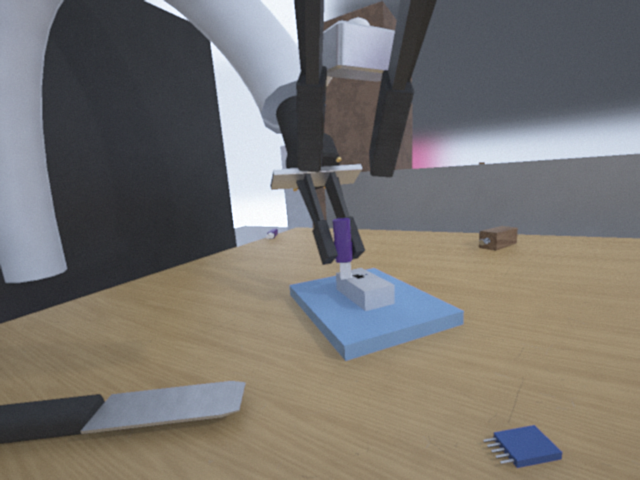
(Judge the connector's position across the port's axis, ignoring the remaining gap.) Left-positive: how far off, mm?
11.4 mm
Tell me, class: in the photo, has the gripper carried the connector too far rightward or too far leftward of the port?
It has carried it too far leftward.
